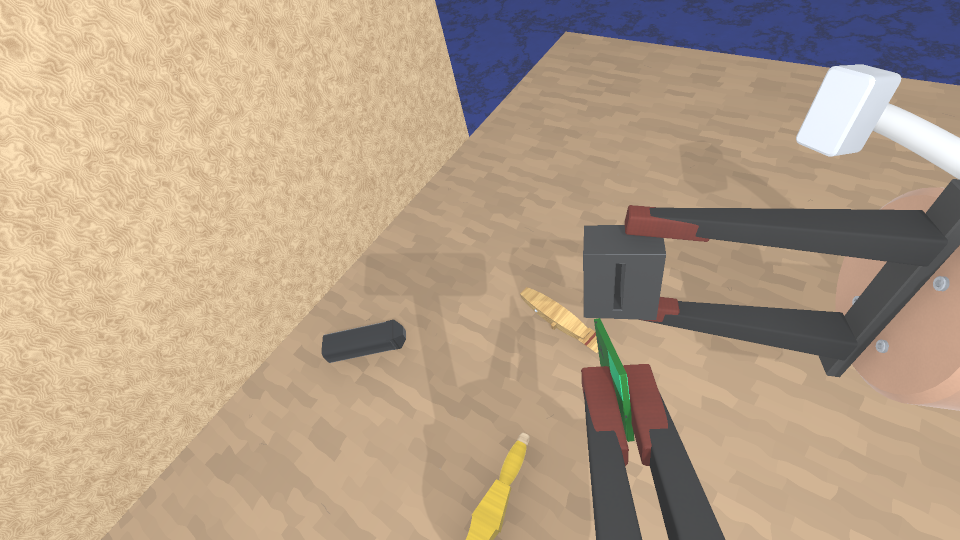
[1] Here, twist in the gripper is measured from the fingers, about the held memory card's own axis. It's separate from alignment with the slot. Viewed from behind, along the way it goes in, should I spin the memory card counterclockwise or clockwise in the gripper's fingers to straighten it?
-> clockwise
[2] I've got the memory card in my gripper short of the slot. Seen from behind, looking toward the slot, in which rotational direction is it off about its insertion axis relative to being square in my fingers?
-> Counter-clockwise
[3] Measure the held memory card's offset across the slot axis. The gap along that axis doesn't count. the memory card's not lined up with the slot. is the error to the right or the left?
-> to the left
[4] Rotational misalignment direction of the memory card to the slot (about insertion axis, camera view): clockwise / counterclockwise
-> counterclockwise
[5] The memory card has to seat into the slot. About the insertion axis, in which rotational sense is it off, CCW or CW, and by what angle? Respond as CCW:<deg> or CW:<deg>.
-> CCW:6
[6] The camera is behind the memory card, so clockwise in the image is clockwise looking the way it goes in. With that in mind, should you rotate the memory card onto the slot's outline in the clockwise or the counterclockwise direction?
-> Rotate it in the clockwise direction.
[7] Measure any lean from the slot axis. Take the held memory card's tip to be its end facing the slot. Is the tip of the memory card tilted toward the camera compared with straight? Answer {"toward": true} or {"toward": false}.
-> {"toward": false}
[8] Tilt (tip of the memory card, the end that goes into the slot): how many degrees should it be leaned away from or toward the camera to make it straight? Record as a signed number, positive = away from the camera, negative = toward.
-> -19°
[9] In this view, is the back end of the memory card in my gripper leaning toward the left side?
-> No
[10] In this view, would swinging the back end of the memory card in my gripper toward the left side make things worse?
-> No
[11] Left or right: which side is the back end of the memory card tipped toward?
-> Right
